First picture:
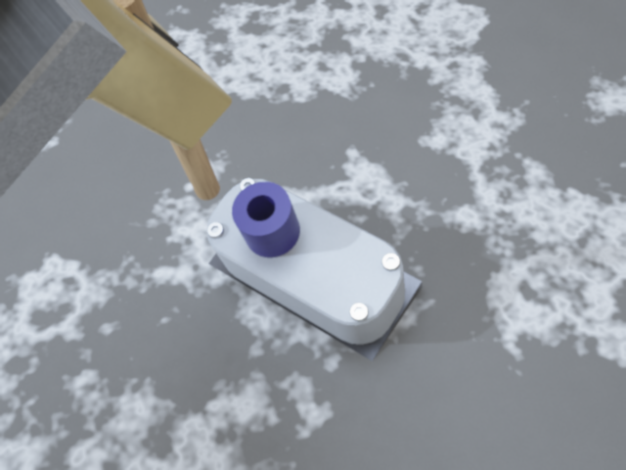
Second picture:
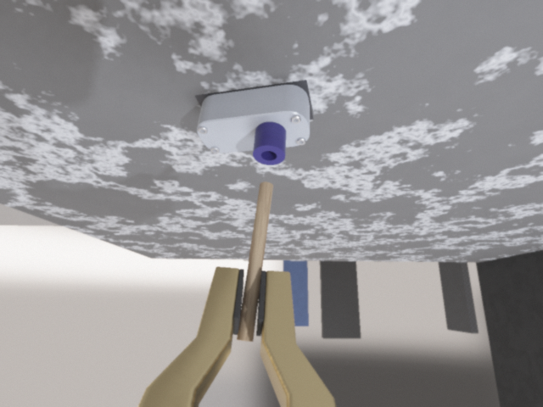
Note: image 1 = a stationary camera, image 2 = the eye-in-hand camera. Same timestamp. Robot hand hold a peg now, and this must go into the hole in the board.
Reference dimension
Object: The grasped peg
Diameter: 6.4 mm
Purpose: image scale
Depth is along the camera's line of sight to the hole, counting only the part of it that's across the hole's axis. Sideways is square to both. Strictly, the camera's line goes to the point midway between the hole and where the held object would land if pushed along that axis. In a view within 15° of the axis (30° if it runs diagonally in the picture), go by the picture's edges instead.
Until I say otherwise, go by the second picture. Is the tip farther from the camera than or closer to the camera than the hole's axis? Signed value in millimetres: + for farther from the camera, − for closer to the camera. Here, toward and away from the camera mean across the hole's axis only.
-10.5
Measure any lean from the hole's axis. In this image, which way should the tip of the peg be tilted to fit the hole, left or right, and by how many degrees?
Left, 2.9 degrees
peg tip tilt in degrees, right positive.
2.9
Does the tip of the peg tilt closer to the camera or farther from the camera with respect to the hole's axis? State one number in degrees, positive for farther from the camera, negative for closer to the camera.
-2.9
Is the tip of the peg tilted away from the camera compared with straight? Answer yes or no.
no
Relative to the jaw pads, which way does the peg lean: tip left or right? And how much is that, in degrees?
2.8° right
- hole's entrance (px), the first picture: (261, 208)
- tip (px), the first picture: (207, 189)
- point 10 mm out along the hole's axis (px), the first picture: (253, 191)
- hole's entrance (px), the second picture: (268, 155)
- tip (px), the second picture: (266, 185)
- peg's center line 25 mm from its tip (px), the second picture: (259, 234)
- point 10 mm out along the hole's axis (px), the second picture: (267, 171)
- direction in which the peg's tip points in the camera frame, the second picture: [0.11, -0.90, 0.43]
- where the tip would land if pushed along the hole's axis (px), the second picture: (269, 143)
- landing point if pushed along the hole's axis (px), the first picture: (232, 231)
